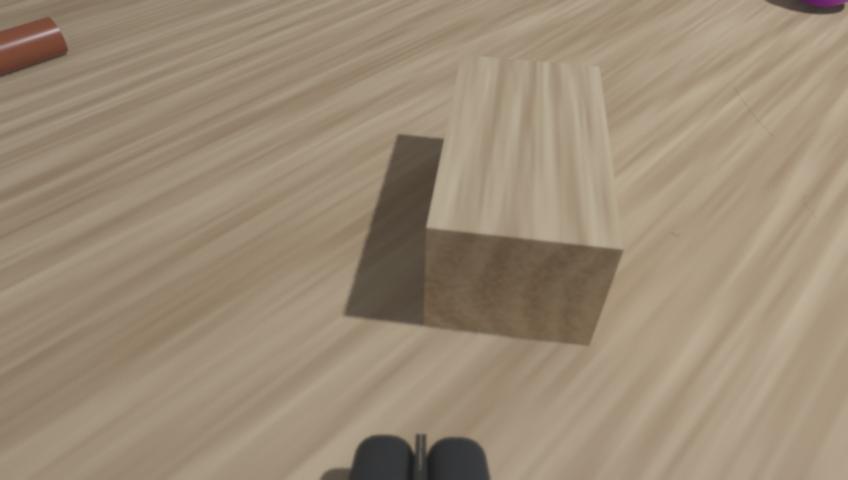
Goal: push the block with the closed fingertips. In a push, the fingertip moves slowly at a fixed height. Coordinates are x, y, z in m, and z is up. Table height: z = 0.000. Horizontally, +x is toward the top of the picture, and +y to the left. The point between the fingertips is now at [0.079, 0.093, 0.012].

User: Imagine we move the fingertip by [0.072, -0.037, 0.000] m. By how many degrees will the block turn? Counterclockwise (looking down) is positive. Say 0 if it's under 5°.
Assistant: 13
